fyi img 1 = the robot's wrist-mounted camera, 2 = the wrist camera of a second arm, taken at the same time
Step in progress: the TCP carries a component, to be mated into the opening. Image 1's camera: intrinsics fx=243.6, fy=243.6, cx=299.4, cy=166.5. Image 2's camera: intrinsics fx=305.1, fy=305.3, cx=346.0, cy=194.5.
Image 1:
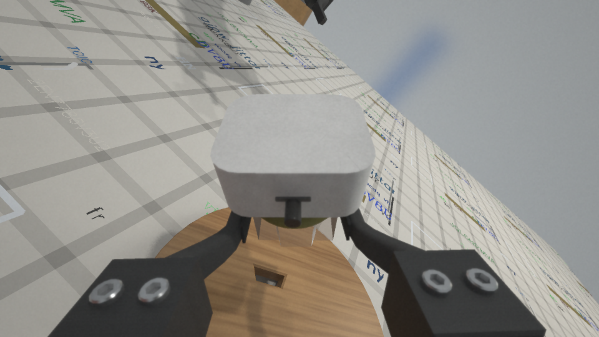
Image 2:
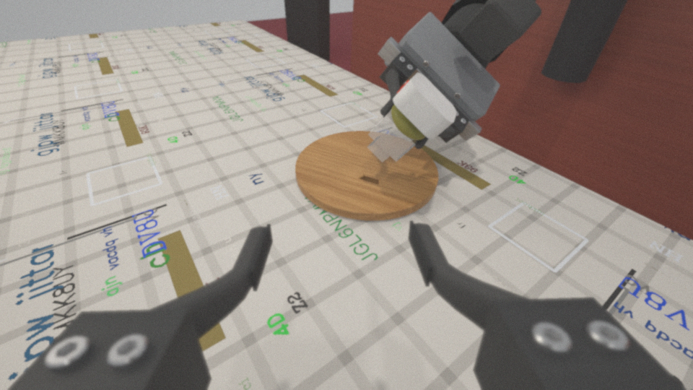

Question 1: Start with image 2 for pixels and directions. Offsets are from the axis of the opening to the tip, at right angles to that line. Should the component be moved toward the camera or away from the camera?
away from the camera
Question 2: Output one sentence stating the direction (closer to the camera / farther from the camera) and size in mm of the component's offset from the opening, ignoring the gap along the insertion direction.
The component is 4.1 mm closer to the camera.
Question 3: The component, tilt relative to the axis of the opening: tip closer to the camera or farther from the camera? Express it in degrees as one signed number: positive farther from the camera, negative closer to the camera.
4.8
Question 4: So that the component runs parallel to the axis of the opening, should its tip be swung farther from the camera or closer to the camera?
Closer
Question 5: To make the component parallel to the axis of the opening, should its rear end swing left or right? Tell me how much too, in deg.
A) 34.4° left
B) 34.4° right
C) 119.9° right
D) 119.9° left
A
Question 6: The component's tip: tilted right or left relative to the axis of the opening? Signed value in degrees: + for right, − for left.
-34.4
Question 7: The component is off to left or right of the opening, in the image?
Right
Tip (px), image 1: (296, 240)
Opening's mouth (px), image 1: (270, 276)
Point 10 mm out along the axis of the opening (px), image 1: (280, 267)
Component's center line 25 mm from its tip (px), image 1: (295, 206)
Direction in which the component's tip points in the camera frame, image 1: [0.00, 0.70, 0.71]
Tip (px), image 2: (375, 153)
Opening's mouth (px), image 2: (370, 179)
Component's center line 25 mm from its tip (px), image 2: (398, 132)
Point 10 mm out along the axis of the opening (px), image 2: (371, 169)
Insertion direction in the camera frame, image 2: [-0.03, 0.77, 0.64]
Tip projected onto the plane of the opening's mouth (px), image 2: (372, 182)
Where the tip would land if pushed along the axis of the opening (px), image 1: (264, 268)
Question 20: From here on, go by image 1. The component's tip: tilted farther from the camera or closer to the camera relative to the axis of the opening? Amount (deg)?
28.5° farther
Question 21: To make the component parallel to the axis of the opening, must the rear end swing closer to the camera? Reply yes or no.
No
